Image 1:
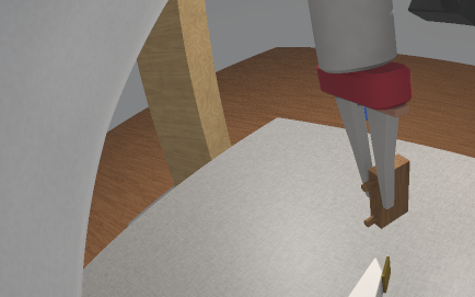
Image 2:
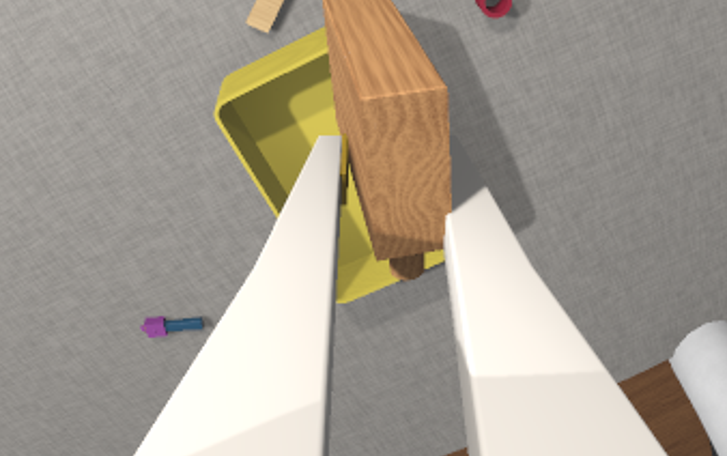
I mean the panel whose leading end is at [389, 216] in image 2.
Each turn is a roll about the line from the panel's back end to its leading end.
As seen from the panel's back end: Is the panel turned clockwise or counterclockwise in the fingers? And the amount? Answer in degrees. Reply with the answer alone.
10 deg counterclockwise
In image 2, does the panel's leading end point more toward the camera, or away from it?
away
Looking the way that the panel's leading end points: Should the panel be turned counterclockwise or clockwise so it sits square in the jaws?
clockwise
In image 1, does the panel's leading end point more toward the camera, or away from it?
toward
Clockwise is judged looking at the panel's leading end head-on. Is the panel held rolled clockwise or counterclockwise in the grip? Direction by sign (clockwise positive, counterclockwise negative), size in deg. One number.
10
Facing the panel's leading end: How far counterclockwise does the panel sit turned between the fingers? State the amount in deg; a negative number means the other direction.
-10
